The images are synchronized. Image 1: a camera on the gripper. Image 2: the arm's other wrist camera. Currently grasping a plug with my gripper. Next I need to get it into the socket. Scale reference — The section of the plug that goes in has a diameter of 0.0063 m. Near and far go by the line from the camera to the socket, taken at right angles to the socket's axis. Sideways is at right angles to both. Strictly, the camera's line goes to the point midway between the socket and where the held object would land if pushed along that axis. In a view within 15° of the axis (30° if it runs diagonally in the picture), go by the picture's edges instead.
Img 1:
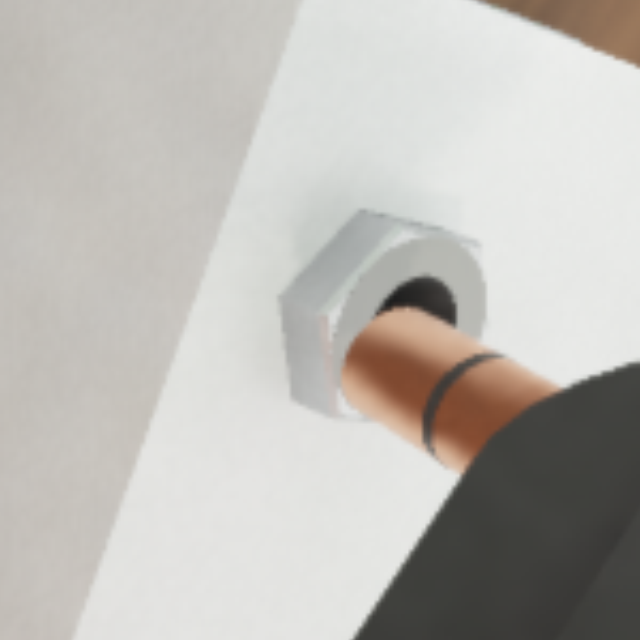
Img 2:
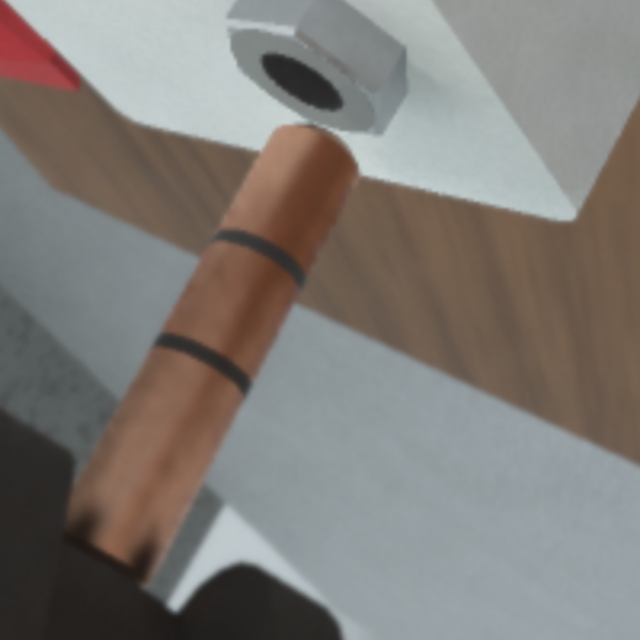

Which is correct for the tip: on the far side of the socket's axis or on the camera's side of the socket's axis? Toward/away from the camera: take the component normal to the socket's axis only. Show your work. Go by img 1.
Img 1: tip at x=385, y=357, socket at x=413, y=328
Img 2: tip at x=321, y=144, socket at x=301, y=82
Let g be the gap along the axis, d the offset away from img 1's camera, and s the offset downward in img 1
s ≈ 2.1 mm
In img 1 it looks -0.7 mm out along the axis: 0.7 g + 0.72 d - 0.01 s = -0.7
In img 2 it looks 3.2 mm across the axis (right is positive): -0.78 d - 0.62 s = 3.2
Solving: g = 5.0 mm, d = -5.8 mm
Answer: camera's side
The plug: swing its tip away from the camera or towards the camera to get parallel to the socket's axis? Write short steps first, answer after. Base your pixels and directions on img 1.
If it were straight, the plug would be seen about 44° from end-on
It's seen about 37° from end-on
Its back end leans 44 - 37 = 7° towards the camera, so its tip points away from the camera
Answer: towards
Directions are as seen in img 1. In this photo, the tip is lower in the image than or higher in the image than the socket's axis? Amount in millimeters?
2.1 mm lower
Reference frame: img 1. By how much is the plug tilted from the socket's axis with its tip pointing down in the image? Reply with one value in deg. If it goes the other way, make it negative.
-5
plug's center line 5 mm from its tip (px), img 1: x=434, y=385
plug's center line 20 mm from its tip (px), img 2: x=176, y=413
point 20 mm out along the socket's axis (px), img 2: x=149, y=325
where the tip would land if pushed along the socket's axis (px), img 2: x=358, y=83
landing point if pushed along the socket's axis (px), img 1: x=329, y=334
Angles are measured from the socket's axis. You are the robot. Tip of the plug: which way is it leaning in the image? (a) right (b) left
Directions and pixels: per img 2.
b
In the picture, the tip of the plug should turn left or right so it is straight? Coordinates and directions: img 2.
right
